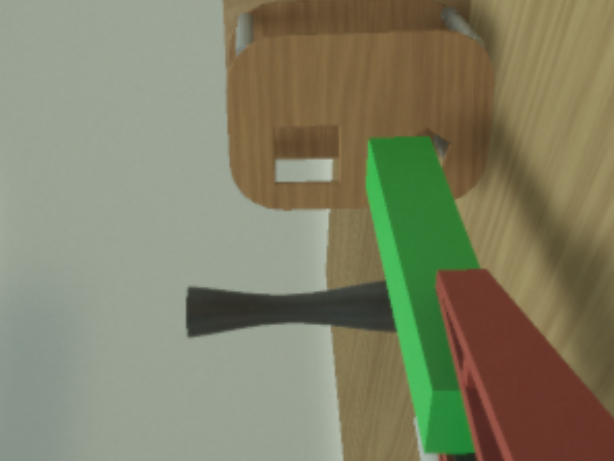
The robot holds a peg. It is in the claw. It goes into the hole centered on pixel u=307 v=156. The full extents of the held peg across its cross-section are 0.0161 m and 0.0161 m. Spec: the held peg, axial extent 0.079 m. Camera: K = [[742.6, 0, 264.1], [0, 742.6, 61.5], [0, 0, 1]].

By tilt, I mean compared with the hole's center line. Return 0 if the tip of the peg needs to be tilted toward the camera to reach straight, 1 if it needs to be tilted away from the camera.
1

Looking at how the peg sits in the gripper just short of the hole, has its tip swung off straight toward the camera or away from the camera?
Its tip has swung 6° toward the camera.

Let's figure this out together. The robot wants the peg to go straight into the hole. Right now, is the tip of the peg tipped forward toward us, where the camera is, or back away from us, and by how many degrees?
Forward toward us, 6 degrees.

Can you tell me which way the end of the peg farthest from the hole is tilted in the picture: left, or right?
Left

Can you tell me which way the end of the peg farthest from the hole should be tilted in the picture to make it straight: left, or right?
Right

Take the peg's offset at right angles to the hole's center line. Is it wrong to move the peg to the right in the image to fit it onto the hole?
Yes
